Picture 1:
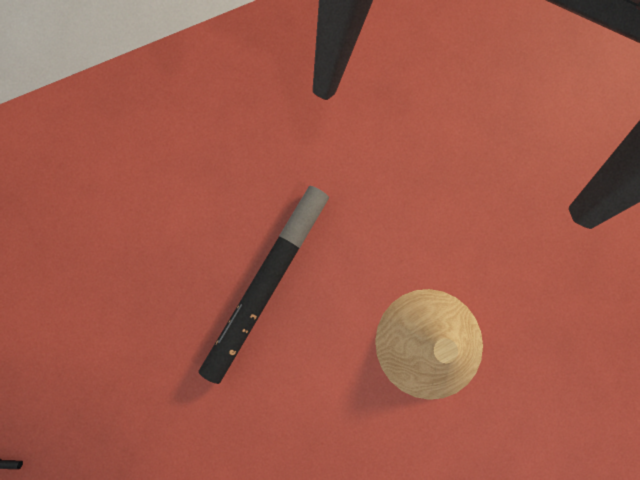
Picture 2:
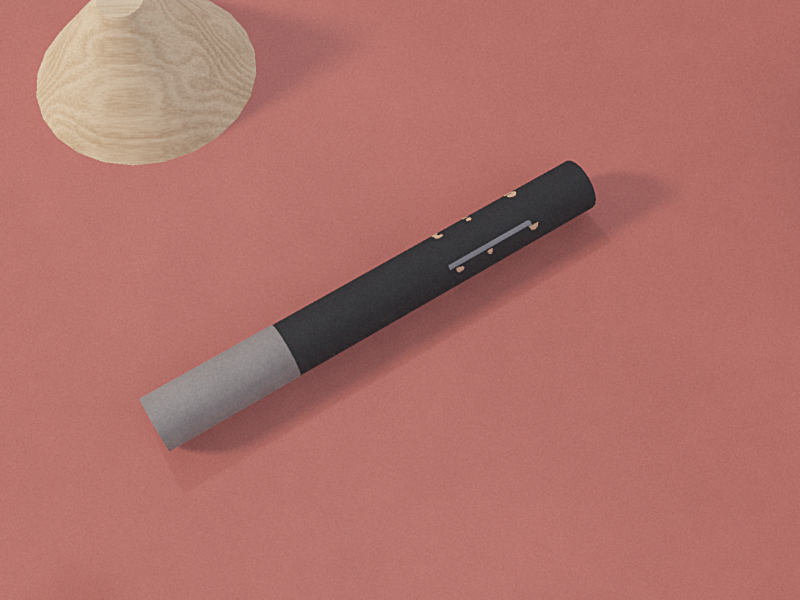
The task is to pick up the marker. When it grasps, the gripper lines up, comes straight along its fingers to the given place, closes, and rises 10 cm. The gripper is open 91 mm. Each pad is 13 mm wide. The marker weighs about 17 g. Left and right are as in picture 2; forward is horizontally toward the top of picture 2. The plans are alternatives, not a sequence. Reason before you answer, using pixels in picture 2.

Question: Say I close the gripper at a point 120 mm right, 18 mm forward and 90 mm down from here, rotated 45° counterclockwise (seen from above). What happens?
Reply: Open fingertips: (322, 136) and (675, 185)
Their height above the table: 46 mm
Way in: clear.
Between the pads: nothing. They close 36 mm short of it.
Answer: The fingers miss it, and close on air.

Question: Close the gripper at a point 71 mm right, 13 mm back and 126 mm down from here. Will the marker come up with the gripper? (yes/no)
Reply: Open fingertips: (227, 211) and (408, 457)
Their height above the table: 11 mm
Way in: clear.
The fingers overlap it by 14 mm from their tips.
Width at the pads: 15 mm
Once gripped, the pads press on it about 5° from head-on.
Weight: about 17 g
Center of mass: (377, 298)
The pads can hold that.
Answer: yes

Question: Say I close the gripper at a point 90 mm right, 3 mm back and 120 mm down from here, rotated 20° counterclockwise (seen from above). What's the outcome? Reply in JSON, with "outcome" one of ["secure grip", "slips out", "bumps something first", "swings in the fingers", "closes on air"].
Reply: Open fingertips: (253, 205) and (525, 374)
Their height above the table: 17 mm
Way in: clear.
The fingers overlap it by 5 mm from their tips.
They meet a corner or a slope.
That's too steep for friction to hold.
Answer: {"outcome": "slips out"}

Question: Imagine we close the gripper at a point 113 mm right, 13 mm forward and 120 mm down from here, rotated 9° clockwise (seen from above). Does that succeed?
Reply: Open fingertips: (395, 115) and (544, 369)
Their height above the table: 17 mm
Way in: clear.
The fingers overlap it by 6 mm from their tips.
They meet a corner or a slope.
That's too steep for friction to hold.
Answer: No

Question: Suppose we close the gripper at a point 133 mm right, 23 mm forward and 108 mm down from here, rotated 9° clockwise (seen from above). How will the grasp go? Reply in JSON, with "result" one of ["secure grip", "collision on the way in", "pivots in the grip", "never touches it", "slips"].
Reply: Open fingertips: (461, 60) and (624, 313)
Their height above the table: 29 mm
Way in: clear.
Between the pads: nothing. They close 12 mm short of it.
Answer: {"result": "never touches it"}
